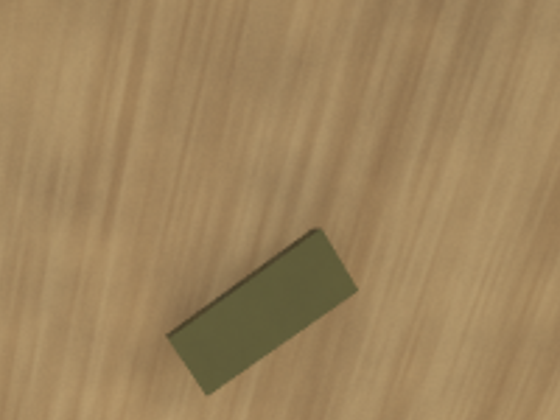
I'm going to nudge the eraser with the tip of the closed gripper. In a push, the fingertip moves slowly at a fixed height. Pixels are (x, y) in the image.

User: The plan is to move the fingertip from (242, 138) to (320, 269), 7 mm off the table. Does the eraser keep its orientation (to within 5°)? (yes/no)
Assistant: no
